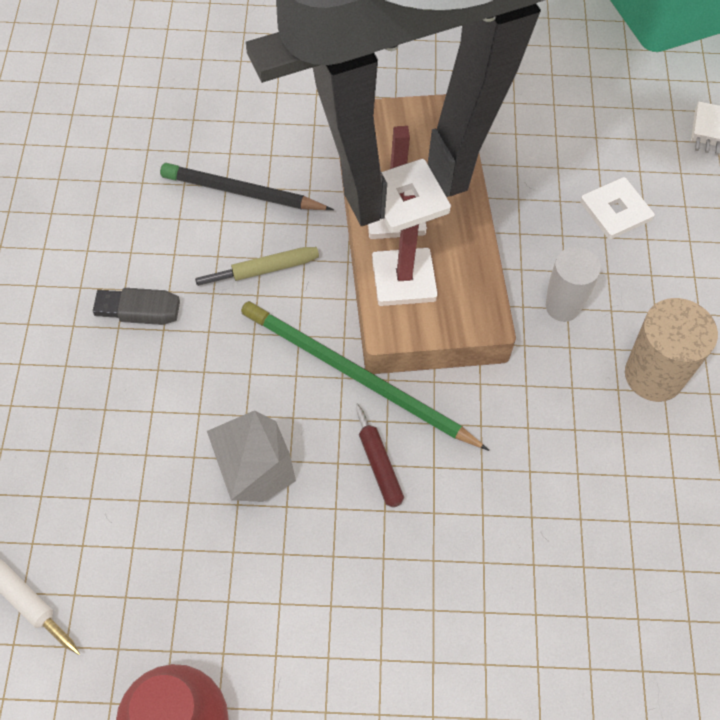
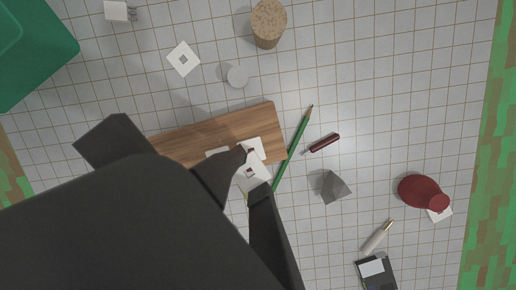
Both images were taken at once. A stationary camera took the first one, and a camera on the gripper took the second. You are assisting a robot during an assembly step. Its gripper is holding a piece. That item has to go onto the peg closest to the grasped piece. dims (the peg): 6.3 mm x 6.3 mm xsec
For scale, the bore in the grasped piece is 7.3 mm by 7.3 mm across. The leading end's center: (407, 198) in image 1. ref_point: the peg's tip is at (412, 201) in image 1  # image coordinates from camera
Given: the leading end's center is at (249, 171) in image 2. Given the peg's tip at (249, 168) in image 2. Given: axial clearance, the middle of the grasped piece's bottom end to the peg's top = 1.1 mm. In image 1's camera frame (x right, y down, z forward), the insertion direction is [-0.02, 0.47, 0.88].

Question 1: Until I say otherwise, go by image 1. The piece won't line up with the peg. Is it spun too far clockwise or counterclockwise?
It's spun 17.2° too far counterclockwise.
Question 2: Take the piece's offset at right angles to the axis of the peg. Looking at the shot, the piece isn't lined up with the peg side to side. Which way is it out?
Left
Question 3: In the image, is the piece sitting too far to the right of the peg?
No
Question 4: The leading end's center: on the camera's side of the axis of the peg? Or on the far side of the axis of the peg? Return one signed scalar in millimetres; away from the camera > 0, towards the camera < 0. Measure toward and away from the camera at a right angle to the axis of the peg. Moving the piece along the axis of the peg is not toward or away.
0.2
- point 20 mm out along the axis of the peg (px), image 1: (416, 170)
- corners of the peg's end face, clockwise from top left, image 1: (403, 195), (419, 194), (421, 207), (405, 208)
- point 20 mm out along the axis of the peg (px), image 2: (248, 177)
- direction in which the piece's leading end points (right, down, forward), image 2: [0.00, -0.25, 0.97]
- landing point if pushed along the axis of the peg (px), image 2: (249, 170)
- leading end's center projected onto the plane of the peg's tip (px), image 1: (406, 200)
